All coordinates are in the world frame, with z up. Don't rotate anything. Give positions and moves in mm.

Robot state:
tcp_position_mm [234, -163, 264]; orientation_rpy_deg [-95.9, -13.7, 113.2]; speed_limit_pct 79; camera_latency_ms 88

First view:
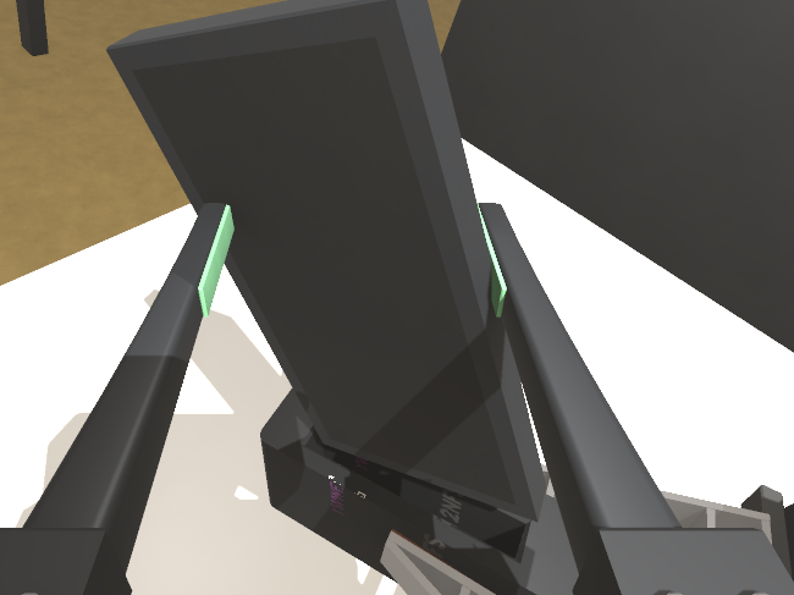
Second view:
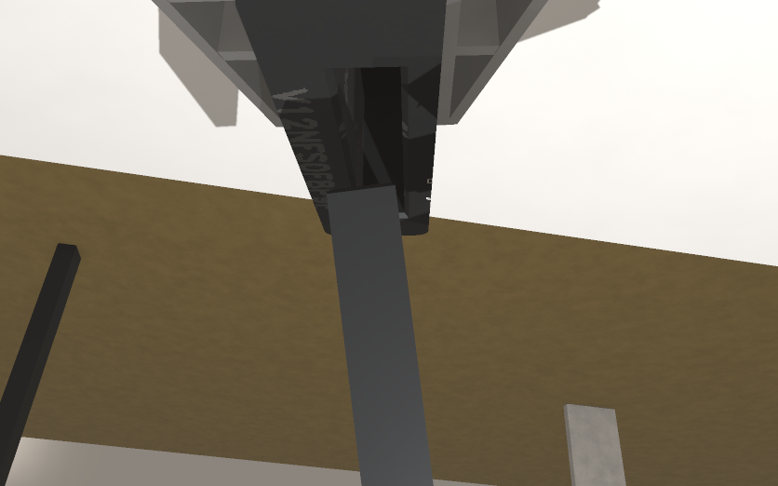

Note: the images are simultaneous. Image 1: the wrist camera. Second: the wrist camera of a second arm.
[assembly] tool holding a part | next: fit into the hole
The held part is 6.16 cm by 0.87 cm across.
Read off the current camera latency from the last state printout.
88 ms

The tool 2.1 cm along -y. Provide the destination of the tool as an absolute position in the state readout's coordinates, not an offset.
[234, -184, 264]
